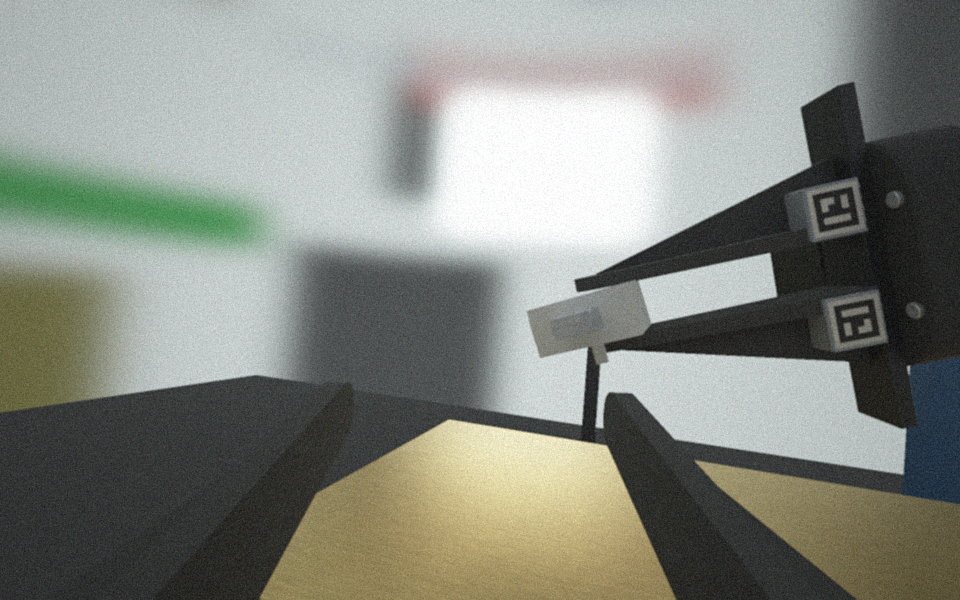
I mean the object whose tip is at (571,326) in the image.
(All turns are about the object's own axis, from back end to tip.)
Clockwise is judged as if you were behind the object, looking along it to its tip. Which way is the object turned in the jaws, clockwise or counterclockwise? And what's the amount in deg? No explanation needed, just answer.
5 degrees clockwise

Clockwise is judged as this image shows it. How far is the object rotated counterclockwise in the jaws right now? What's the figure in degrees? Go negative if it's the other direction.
5

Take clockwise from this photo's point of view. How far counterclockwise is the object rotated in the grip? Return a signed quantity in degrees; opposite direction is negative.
5
